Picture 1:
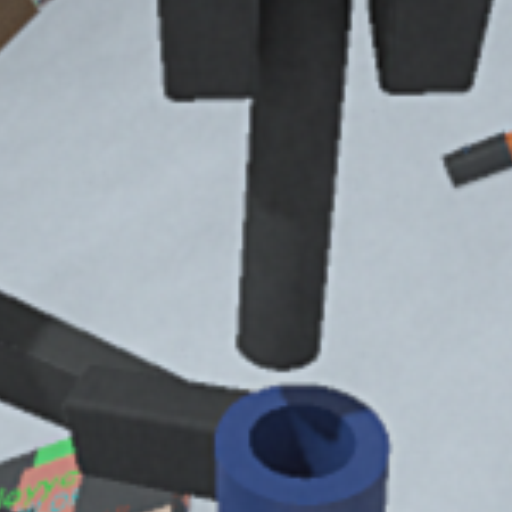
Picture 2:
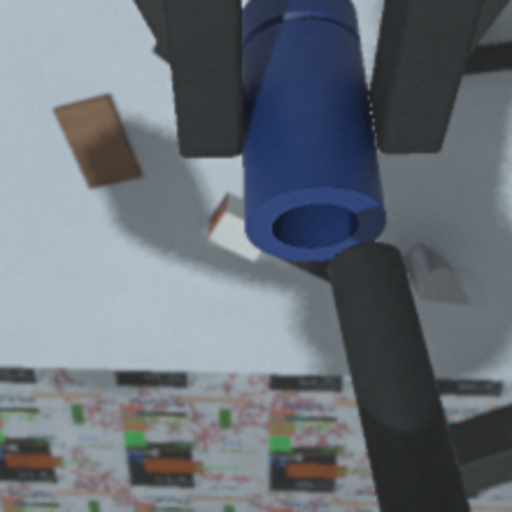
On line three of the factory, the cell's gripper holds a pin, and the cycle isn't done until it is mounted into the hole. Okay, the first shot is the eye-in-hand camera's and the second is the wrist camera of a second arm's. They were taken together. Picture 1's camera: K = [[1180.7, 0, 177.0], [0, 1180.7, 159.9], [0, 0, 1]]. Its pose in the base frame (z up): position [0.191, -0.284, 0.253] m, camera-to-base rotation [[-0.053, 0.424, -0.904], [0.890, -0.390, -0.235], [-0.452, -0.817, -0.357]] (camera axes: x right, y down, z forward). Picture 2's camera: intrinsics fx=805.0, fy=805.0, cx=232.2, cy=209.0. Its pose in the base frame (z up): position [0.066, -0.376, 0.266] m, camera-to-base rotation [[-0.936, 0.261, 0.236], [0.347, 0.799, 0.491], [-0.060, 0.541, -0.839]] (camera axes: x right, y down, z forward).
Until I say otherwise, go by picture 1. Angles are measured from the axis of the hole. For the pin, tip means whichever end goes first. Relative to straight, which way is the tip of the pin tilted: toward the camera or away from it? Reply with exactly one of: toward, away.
toward
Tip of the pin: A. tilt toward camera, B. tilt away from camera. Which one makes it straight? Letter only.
B
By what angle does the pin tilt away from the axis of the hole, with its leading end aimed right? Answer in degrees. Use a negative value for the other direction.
-3.4
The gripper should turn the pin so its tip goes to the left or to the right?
So the tip goes to the right.
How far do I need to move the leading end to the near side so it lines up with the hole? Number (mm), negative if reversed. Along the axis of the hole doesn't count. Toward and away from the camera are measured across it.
6.4
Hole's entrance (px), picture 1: [302, 440]
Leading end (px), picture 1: [277, 350]
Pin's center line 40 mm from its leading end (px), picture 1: [303, 16]
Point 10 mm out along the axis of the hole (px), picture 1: [303, 370]
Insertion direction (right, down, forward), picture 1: [0.04, 0.87, 0.49]
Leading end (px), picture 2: [363, 258]
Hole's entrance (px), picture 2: [315, 227]
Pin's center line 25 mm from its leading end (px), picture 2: [410, 451]
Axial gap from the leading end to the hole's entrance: 7.6 mm
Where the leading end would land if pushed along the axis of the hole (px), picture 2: [357, 208]
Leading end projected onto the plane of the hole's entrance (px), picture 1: [277, 401]
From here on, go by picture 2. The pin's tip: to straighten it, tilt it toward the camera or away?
Away, by 2.6°.
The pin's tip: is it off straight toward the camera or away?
Toward, by 2.6°.
